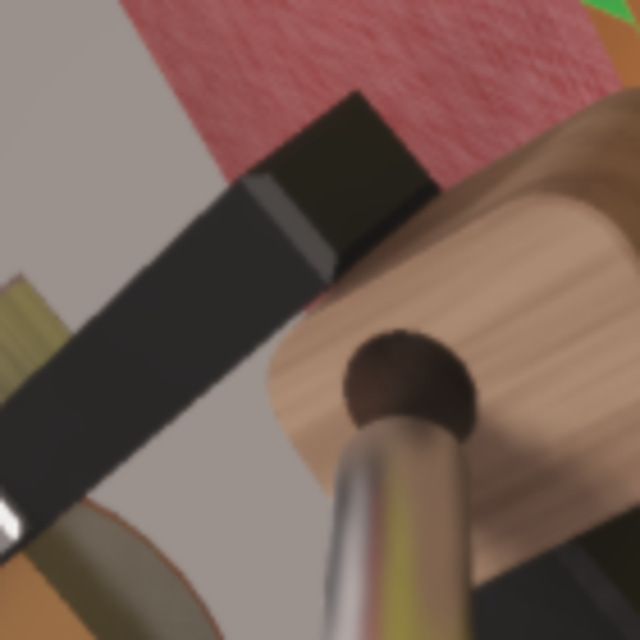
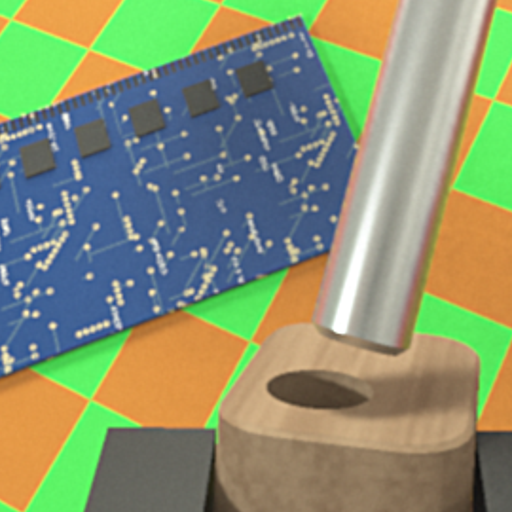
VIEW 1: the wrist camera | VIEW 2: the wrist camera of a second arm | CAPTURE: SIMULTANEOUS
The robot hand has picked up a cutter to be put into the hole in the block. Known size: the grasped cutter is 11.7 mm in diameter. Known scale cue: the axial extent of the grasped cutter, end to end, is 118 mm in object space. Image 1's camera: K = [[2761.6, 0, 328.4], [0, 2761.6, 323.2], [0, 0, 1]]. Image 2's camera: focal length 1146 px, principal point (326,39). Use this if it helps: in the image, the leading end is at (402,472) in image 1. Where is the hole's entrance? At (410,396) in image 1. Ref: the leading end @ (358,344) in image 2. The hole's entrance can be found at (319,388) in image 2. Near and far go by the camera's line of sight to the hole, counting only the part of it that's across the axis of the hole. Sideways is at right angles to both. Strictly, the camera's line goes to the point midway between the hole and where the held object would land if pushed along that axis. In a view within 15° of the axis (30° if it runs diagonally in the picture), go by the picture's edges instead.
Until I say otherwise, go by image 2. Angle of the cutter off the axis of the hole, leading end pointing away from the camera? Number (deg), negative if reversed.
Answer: -14

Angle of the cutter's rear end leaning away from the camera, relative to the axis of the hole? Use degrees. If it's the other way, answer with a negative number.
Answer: 14

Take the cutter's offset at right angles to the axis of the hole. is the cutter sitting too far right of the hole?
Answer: yes

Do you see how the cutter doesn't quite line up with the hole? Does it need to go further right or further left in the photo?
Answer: It needs to go further left.

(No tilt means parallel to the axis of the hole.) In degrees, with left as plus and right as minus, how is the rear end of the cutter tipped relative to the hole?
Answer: -12°

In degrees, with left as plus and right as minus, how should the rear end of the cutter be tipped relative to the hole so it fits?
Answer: +12°

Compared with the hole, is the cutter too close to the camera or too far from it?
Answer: Too close

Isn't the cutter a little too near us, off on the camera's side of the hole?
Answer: Yes
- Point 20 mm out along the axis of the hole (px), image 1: (330,491)
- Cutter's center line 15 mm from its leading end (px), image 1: (400,550)
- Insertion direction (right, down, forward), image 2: [-0.05, 1.00, 0.06]
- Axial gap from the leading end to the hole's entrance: 6 mm
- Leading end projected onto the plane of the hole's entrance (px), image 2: (355,397)
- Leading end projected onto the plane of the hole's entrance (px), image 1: (426,443)

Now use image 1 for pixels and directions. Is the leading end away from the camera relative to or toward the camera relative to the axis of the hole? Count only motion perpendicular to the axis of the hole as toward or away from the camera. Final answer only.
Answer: Away

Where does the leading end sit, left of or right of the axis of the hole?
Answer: Right
